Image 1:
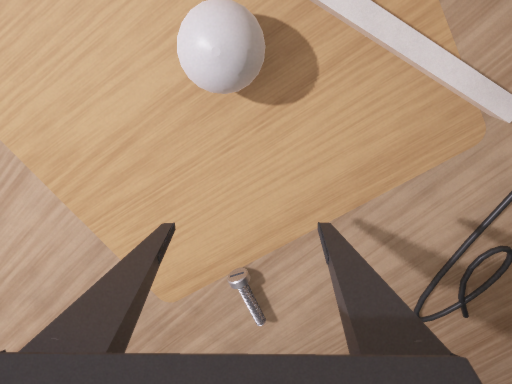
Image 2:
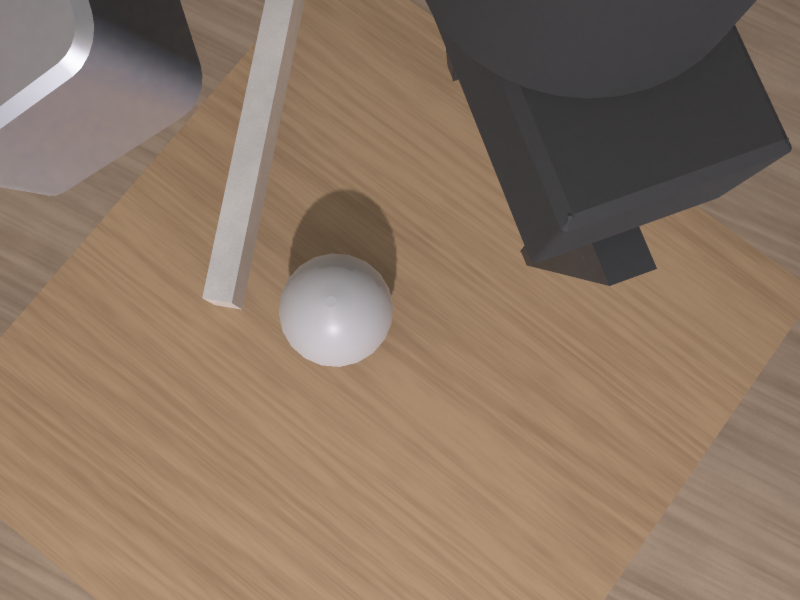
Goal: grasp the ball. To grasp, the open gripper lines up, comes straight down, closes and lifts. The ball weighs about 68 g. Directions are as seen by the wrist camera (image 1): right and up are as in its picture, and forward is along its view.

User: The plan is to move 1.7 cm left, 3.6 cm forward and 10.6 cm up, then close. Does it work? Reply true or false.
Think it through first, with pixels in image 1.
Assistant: Open fingertips: (162, 53) and (280, 51)
Their height above the table: 5.1 cm
Way in: clear.
The fingers overlap it by 0.9 cm from their tips.
They meet a corner or a slope.
That's too steep for friction to hold.
Answer: false
